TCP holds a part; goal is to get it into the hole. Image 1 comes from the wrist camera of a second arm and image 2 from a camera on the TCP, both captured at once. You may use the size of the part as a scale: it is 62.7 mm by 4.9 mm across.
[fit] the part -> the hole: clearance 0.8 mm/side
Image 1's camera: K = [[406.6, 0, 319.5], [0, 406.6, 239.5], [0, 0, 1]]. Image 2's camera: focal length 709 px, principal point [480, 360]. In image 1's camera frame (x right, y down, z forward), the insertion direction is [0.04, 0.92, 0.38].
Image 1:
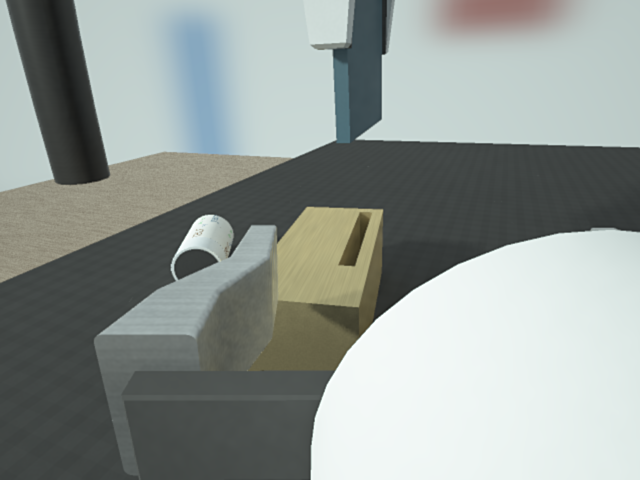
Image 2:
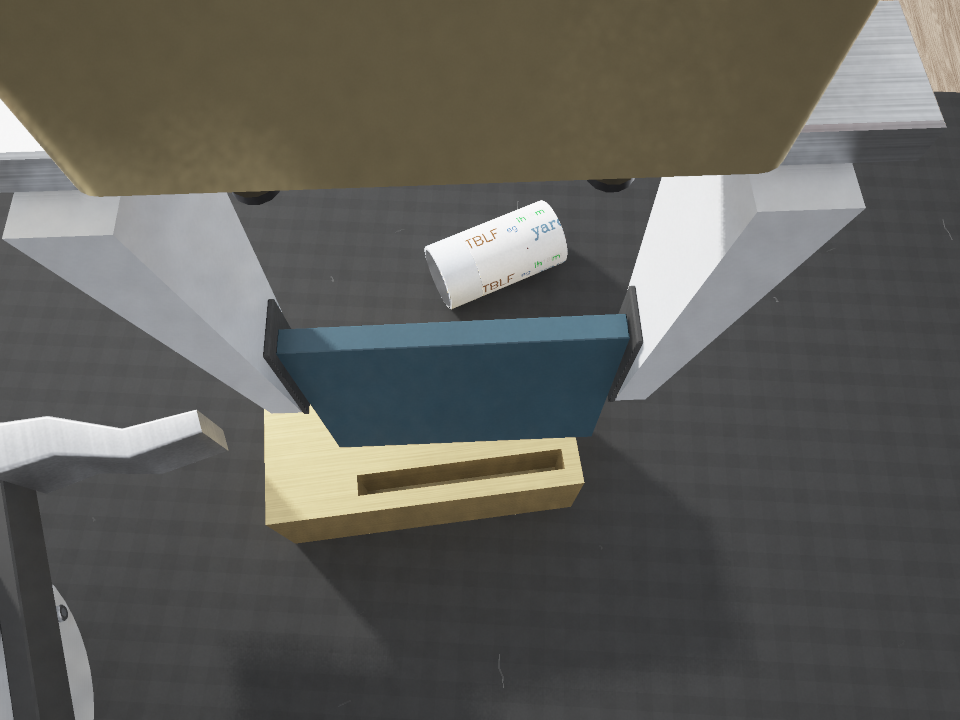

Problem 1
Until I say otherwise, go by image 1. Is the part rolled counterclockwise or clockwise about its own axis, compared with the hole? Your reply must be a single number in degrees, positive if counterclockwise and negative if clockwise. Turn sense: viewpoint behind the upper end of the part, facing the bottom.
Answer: -5.2
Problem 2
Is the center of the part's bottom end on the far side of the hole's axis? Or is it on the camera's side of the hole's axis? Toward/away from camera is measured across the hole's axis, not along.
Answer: far side
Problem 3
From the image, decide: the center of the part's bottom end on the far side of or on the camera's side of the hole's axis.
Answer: far side
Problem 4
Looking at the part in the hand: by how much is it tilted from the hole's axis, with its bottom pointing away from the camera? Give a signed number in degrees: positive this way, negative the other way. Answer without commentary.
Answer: +0.7
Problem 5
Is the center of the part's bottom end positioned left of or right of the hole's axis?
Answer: right
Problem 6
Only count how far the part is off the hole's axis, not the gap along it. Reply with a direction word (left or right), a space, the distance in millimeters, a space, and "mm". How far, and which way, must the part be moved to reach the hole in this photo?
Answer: left 2 mm
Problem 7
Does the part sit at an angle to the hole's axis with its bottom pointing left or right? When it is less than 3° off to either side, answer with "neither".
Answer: neither
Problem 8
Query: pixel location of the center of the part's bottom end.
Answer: [362, 129]
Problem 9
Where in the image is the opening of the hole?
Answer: [357, 234]
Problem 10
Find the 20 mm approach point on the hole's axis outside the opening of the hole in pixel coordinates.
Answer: [357, 191]
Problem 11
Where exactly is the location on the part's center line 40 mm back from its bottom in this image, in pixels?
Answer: [360, 19]
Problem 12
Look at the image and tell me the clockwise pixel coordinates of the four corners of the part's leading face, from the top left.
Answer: [336, 143], [371, 120], [381, 119], [350, 143]
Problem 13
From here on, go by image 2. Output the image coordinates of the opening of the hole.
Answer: [461, 472]
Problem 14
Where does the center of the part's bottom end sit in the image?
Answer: [465, 433]
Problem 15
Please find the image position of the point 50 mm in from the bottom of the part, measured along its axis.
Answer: [454, 348]
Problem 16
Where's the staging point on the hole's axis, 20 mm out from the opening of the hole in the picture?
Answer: [459, 454]
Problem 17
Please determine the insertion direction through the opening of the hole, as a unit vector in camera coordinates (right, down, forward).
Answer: [0.00, 0.39, 0.92]
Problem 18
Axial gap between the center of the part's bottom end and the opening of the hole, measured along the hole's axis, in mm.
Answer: 45 mm
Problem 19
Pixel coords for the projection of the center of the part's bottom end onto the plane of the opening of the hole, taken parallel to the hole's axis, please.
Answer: [468, 476]
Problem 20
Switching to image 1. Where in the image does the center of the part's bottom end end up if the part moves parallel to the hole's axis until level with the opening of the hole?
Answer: [362, 233]
